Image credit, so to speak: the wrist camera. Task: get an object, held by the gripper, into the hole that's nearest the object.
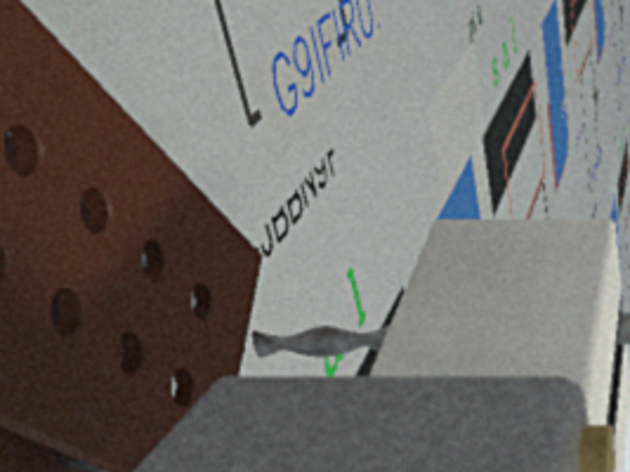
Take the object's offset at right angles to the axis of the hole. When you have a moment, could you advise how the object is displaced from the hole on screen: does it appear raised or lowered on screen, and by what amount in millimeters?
Raised, 0.9 mm
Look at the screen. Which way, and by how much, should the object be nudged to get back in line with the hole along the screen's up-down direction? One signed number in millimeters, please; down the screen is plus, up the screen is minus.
+0.9 mm
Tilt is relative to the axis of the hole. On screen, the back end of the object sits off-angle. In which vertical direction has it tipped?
Up
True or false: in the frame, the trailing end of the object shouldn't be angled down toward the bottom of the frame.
False
